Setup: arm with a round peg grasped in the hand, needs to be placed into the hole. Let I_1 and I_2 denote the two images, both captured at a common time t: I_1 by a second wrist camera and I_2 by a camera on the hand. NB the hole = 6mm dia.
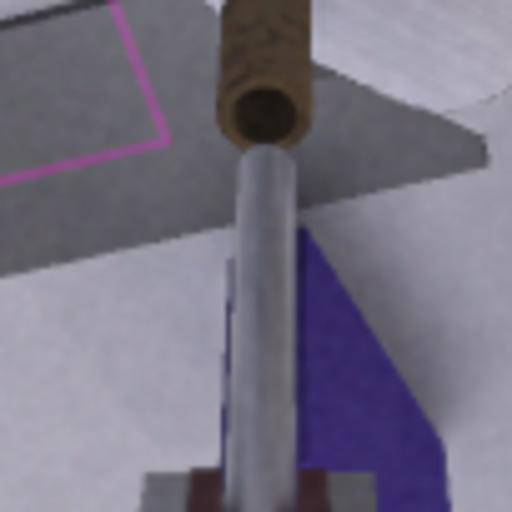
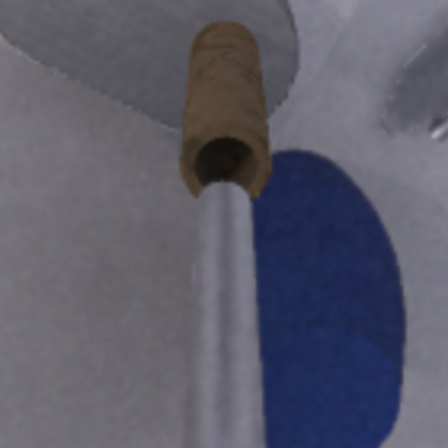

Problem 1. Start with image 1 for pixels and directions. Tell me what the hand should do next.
It's lined up and straight, so guide it straight in.
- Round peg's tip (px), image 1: (265, 168)
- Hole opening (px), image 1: (264, 116)
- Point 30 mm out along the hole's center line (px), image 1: (259, 324)
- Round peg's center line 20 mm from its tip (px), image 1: (263, 311)
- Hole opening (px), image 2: (225, 166)
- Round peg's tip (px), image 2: (223, 207)
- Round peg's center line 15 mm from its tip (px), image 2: (223, 302)
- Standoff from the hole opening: 8.5 mm
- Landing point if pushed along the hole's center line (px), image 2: (223, 166)
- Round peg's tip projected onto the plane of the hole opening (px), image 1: (267, 116)
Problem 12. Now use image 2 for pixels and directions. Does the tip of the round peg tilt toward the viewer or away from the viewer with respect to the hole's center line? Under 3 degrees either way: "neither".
neither
